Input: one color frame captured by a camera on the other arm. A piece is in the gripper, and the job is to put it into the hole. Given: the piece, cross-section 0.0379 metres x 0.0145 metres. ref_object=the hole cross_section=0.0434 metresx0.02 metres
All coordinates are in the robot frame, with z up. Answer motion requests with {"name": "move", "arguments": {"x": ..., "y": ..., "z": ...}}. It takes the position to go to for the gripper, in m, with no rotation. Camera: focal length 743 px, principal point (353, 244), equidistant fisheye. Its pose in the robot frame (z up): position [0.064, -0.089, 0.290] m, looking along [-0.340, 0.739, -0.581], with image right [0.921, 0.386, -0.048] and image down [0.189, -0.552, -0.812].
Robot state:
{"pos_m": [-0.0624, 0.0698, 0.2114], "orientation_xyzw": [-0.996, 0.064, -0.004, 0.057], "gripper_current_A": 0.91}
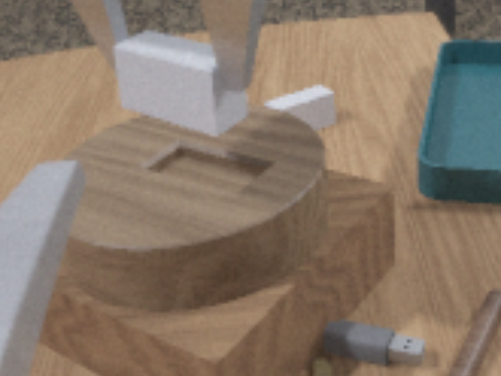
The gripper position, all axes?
[-0.0624, 0.0698, 0.2114]

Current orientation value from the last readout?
[-0.996, 0.064, -0.004, 0.057]

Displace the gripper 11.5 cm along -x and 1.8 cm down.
{"name": "move", "arguments": {"x": -0.1774, "y": 0.0698, "z": 0.1934}}
